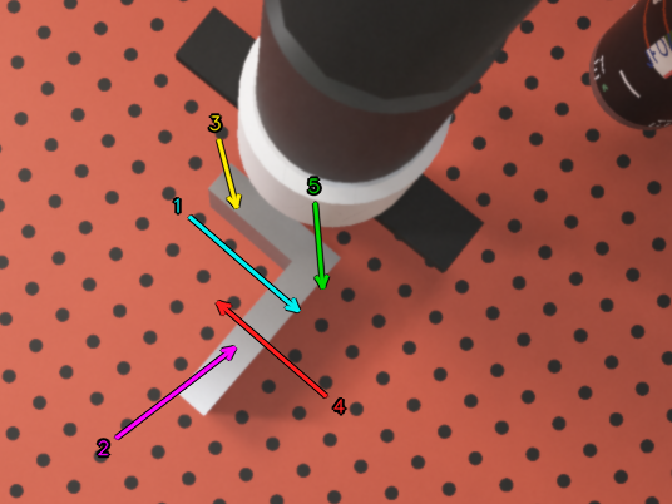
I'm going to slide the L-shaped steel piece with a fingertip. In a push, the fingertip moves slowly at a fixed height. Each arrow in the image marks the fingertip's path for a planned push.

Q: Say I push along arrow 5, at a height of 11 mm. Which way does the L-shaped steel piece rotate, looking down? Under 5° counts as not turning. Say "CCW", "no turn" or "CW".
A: CW
